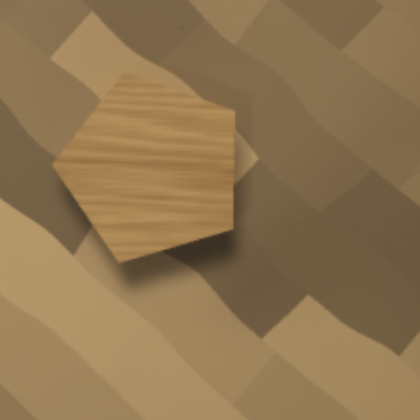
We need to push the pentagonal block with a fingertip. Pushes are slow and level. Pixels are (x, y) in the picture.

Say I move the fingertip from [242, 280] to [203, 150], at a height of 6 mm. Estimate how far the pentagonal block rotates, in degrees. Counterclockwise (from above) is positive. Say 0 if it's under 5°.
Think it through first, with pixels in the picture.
In the picture, it goes mostly up.
The center of mass is at [151, 168].
The push's line passes right of the center of mass.
Pushing up, right of the center of mass, turns it counterclockwise.
Answer: 41
